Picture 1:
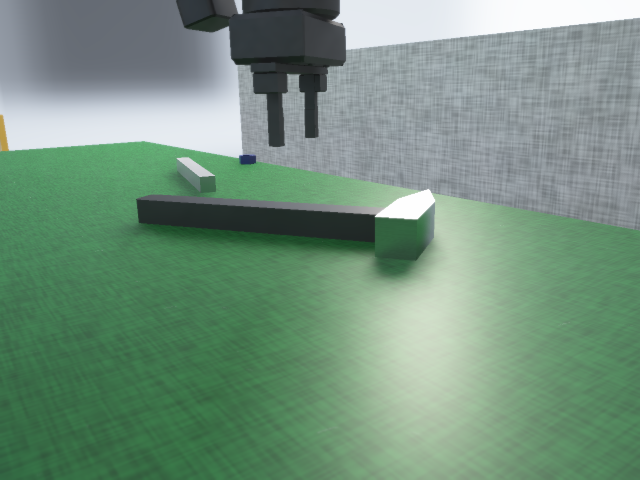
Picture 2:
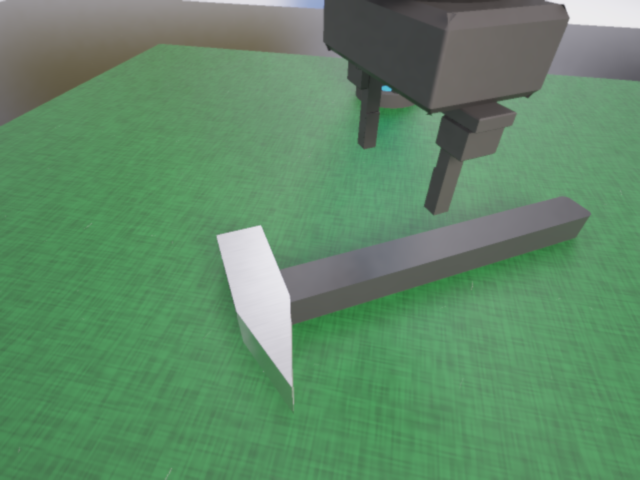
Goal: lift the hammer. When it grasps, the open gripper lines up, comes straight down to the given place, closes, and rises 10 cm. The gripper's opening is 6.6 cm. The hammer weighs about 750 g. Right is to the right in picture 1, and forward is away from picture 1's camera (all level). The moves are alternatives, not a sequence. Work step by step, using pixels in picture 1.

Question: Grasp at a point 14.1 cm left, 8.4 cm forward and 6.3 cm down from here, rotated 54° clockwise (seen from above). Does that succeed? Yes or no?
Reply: Open fingertips: (121, 205) and (191, 200)
Their height above the table: 1.5 cm
Way in: clear.
The fingers overlap it by 0.8 cm from their tips.
They meet a corner or a slope.
That's too steep for friction to hold.
Answer: No

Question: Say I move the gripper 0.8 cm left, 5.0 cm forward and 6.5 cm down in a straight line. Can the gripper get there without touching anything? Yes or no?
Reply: Path of the gripper's tip: (295, 141) to (291, 208)
Height above the table: 7.8 cm to 1.3 cm
After 7.1 cm, a finger hits the hammer at (272, 207).
Answer: No

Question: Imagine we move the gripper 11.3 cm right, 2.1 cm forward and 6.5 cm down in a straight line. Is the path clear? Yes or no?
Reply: Path of the gripper's tip: (295, 141) to (429, 212)
Height above the table: 7.8 cm to 1.3 cm
After 9.9 cm, a finger hits the hammer at (394, 203).
Answer: No
